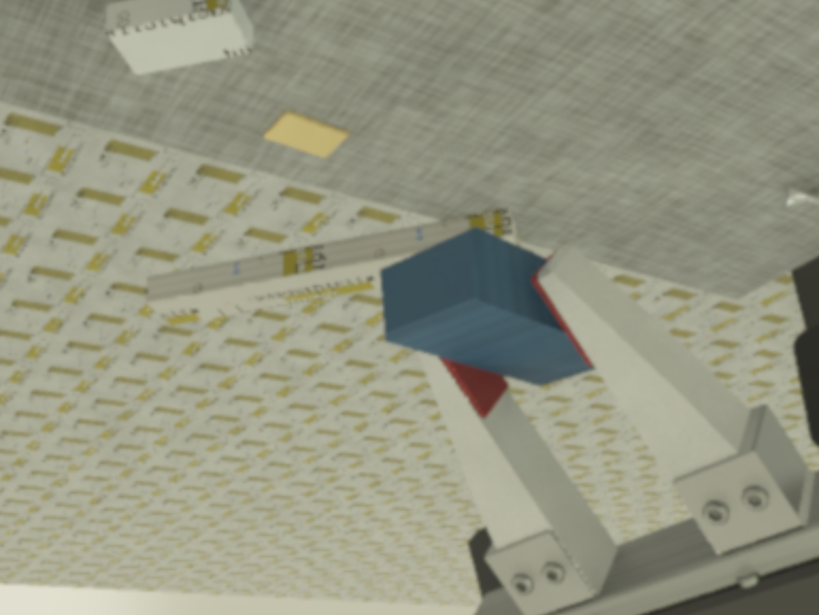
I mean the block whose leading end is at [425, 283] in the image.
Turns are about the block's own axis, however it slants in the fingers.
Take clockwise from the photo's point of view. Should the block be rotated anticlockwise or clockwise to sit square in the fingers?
Anticlockwise
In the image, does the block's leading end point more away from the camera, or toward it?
Toward
